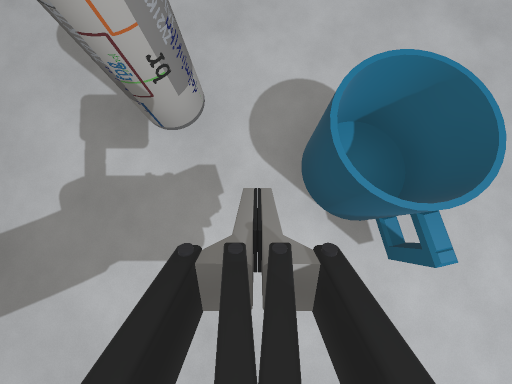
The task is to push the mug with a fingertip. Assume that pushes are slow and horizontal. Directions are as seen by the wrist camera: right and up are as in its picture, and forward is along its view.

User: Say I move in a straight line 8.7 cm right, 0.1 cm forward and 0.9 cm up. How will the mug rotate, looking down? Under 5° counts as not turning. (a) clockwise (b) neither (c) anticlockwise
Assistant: c
